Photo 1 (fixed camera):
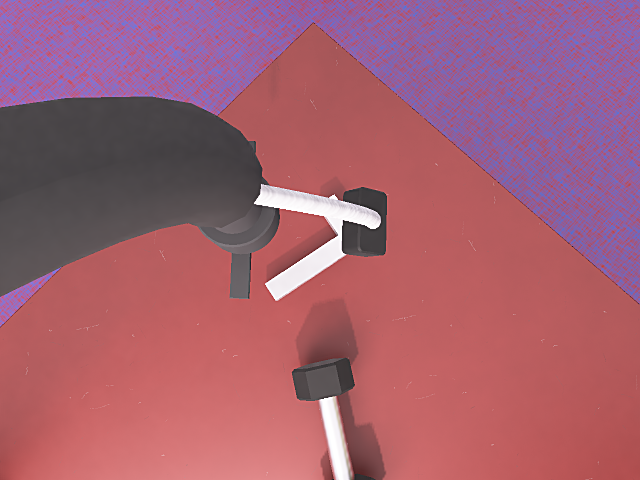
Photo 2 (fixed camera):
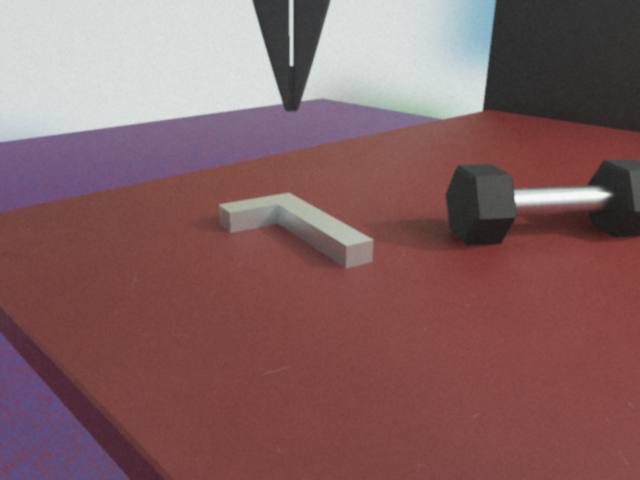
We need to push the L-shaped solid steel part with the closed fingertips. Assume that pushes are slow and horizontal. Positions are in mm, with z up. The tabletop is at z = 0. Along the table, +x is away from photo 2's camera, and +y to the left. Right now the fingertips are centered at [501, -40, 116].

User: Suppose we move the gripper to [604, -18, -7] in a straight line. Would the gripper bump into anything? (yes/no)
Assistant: yes
